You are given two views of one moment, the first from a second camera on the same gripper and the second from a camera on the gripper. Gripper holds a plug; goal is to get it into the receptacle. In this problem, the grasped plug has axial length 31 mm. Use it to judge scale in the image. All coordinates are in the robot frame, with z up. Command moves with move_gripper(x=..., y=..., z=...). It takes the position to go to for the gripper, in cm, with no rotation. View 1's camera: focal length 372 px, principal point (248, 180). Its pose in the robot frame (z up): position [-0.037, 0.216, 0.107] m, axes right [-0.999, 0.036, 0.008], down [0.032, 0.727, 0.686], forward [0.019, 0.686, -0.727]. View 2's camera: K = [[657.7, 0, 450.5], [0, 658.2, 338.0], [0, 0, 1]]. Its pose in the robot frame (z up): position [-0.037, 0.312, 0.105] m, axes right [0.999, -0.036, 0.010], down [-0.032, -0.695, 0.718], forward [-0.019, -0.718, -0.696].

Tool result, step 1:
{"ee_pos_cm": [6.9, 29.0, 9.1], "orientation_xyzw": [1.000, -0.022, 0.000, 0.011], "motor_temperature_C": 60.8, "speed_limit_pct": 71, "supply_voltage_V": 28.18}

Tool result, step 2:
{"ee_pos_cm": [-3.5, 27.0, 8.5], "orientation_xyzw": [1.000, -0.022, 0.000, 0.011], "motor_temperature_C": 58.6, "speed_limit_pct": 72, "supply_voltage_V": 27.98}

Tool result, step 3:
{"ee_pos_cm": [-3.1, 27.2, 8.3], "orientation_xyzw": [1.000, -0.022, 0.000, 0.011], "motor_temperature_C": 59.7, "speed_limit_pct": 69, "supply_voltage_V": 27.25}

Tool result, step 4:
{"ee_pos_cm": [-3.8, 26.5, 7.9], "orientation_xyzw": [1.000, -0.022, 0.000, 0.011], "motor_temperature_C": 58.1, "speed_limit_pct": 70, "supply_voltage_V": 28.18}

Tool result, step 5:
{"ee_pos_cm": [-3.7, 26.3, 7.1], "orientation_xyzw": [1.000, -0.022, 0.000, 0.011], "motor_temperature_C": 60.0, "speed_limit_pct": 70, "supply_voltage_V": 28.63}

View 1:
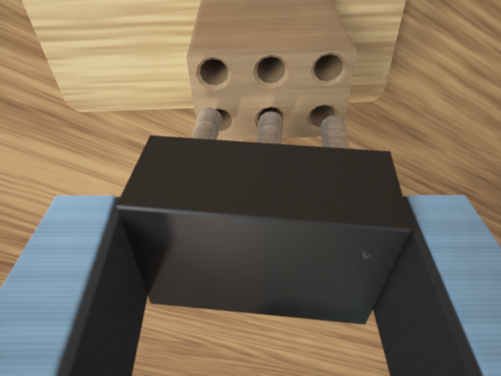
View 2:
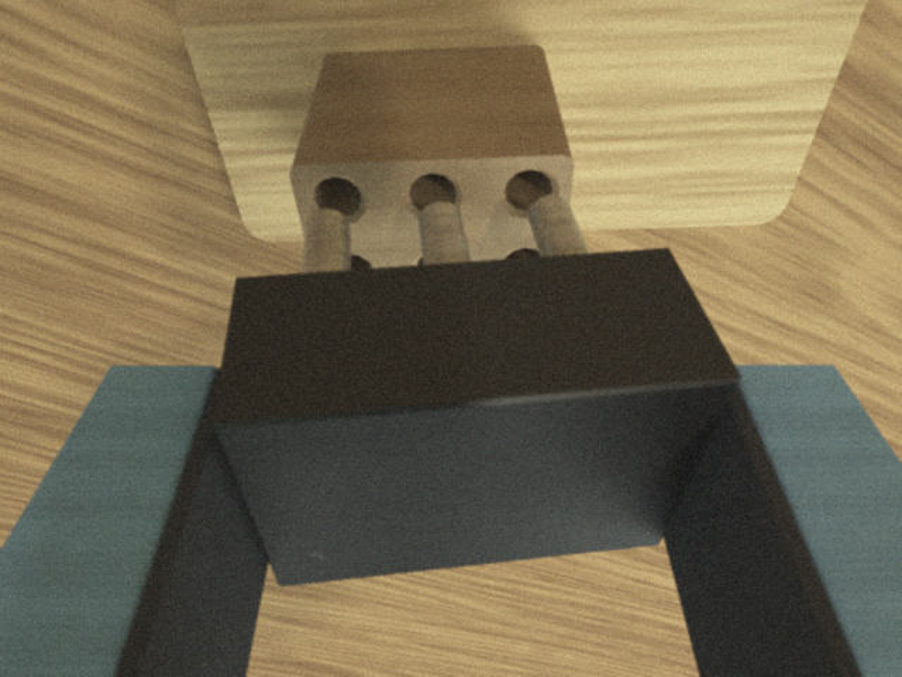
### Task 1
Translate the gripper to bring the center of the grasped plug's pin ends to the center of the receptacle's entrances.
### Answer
move_gripper(x=-3.8, y=25.8, z=6.0)
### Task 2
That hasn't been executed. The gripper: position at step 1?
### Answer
[6.9, 29.0, 9.1]
